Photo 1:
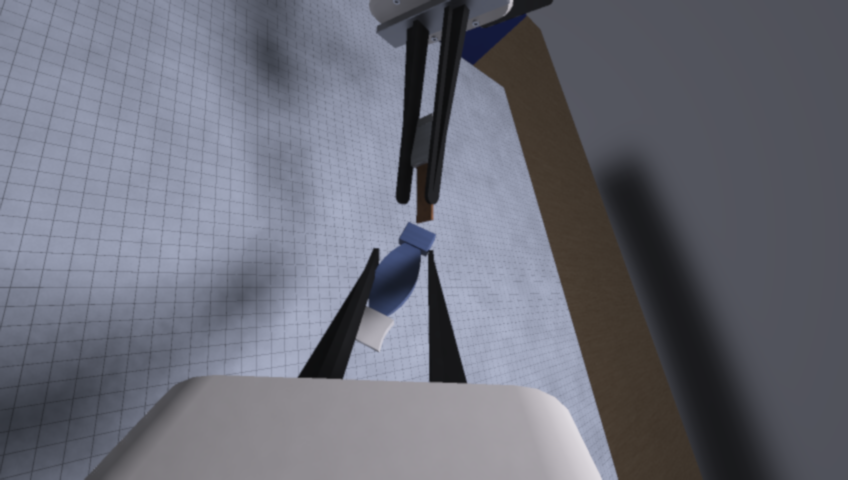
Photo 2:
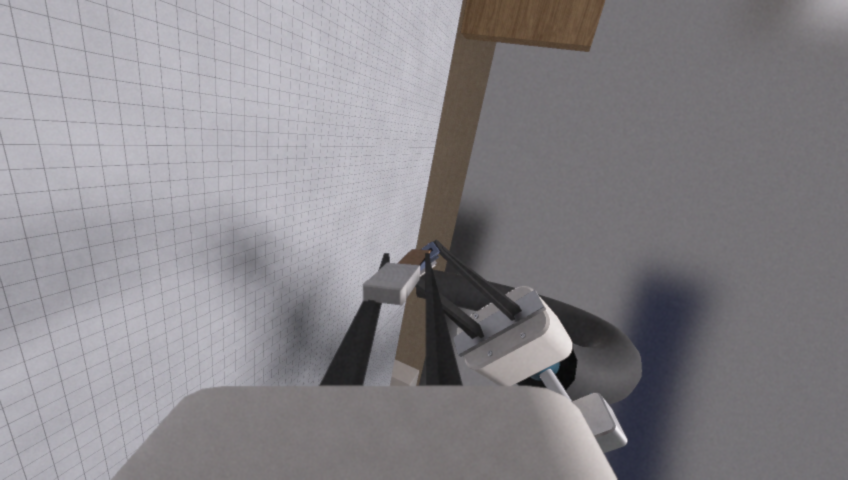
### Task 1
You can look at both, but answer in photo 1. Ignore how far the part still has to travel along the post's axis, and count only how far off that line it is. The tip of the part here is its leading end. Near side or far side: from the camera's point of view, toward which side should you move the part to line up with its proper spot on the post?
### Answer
Far side
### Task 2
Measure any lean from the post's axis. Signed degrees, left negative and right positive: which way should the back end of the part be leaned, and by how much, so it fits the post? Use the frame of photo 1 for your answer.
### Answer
+25°
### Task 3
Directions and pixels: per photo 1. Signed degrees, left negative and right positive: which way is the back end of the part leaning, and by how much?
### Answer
-25°
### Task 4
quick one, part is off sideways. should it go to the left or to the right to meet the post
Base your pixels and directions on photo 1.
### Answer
to the right
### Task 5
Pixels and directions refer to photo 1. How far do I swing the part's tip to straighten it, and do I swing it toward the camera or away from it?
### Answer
13°, toward the camera
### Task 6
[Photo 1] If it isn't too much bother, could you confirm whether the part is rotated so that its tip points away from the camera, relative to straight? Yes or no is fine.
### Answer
Yes
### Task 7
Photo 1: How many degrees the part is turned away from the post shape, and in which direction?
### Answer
39° clockwise
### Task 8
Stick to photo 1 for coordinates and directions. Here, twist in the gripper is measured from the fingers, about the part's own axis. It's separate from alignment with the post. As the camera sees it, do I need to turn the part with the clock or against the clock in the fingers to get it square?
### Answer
against
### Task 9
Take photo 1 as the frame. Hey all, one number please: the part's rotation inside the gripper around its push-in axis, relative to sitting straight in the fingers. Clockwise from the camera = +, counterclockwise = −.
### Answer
3°
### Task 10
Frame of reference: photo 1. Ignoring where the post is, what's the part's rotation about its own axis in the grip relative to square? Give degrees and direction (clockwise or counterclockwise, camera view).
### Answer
3° clockwise
